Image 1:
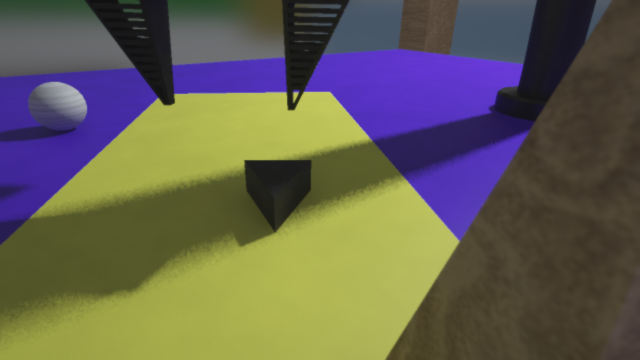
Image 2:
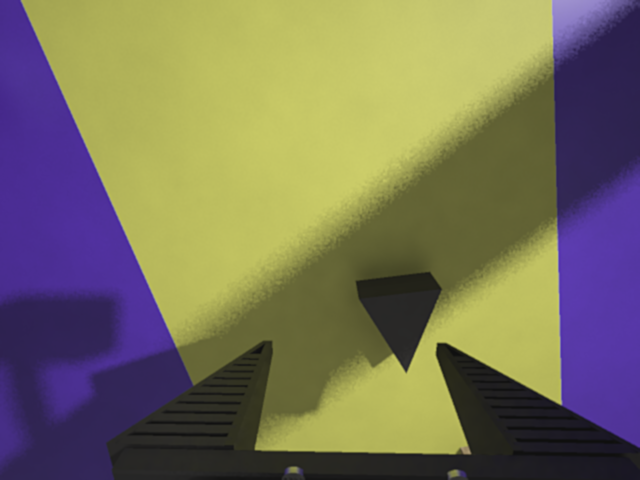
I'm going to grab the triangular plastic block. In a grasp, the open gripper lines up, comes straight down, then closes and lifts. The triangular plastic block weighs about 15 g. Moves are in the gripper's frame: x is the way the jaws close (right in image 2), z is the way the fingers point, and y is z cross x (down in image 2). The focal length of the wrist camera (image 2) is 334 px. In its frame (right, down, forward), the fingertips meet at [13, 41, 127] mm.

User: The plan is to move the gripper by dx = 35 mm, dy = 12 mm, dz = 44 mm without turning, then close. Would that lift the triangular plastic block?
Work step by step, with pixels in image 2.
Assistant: Open fingertips: [354, 314] and [476, 315]
Their height above the table: 7 mm
Way in: clear.
The fingers overlap it by 12 mm from their tips.
Width at the pads: 25 mm
Once gripped, the pads press on it about 25° from head-on.
Weight: about 15 g
Center of mass: [398, 311], 3 mm horizontally from the middle of where it's gripped
The pads can hold that.
Answer: Yes

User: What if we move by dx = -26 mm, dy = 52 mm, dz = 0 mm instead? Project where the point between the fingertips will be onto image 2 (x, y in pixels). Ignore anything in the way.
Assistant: [289, 448]
